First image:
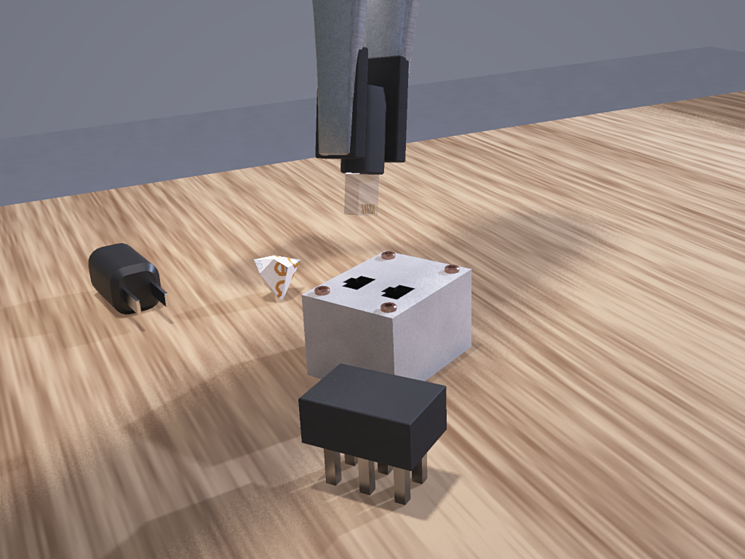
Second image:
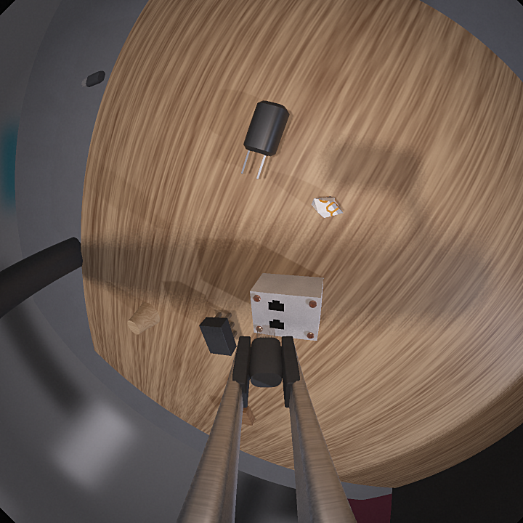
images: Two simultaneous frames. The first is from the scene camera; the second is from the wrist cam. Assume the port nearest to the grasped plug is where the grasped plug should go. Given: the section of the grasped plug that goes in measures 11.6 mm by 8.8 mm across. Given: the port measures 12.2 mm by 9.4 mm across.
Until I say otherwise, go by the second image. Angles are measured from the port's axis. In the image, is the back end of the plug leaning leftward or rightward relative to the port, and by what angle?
Rightward, 13°

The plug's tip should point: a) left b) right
b

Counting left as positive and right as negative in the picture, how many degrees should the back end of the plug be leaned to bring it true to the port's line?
13°

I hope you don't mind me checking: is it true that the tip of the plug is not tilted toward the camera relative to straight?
Yes

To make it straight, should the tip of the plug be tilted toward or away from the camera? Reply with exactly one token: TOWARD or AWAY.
TOWARD

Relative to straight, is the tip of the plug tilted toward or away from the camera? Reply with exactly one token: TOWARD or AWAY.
AWAY

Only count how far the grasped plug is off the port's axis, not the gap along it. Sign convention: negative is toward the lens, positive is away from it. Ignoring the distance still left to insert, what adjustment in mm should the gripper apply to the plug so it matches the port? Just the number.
-2

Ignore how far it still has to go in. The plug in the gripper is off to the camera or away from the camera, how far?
Away from the camera, 2 mm.
